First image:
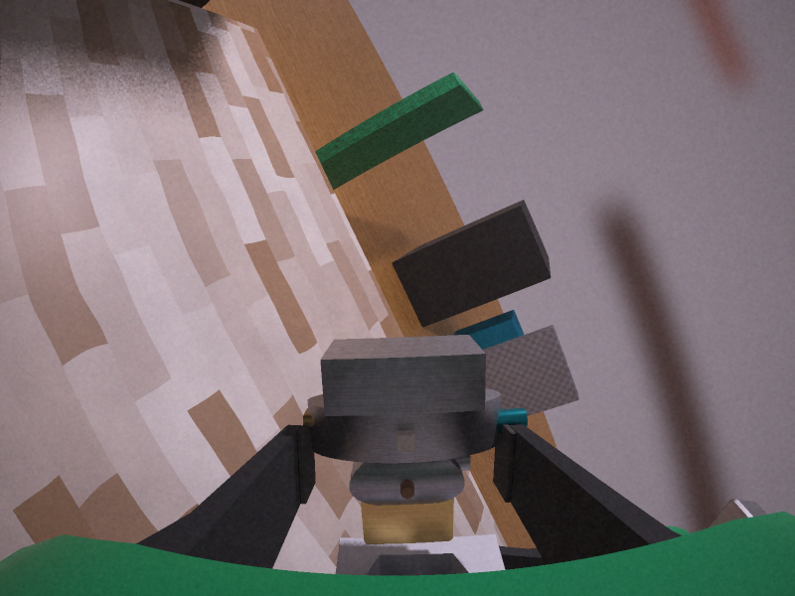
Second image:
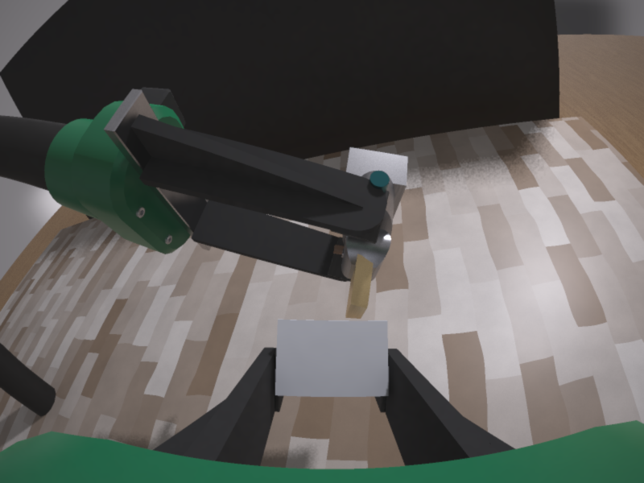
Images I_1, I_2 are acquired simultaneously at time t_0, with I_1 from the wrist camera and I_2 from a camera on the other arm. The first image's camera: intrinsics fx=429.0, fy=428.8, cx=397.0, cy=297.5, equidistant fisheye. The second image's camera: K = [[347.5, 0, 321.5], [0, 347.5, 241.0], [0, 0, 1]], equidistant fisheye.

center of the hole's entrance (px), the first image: (417, 565)
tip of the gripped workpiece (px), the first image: (408, 537)
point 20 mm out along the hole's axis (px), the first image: (419, 526)
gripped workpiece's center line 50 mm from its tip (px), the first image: (404, 404)
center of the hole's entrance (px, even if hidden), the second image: (340, 330)
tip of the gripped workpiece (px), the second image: (355, 312)
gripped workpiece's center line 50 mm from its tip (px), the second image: (369, 209)
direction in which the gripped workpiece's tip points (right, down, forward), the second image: [-0.16, 0.91, -0.39]
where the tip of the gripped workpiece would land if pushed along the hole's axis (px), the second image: (355, 331)
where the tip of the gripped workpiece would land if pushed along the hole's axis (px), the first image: (407, 552)

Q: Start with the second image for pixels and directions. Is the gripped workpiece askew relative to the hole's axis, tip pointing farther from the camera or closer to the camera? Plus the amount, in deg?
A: closer, 3 degrees

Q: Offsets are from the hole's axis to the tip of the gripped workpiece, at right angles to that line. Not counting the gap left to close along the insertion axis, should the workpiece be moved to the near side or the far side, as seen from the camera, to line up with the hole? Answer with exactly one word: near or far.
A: near

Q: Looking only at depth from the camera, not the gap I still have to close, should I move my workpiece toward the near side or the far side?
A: Toward the near side.

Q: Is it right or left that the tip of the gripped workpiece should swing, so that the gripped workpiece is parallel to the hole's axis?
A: right

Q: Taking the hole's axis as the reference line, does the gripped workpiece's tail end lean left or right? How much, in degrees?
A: right, 8 degrees

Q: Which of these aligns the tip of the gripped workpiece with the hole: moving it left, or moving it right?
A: left

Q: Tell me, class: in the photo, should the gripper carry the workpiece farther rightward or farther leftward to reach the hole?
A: It should carry it farther leftward.

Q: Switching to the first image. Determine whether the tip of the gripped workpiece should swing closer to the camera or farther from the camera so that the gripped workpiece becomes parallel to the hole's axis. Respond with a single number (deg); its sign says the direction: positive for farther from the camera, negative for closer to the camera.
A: 8

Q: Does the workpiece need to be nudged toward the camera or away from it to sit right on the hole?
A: Toward it

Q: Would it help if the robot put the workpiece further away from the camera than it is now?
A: No
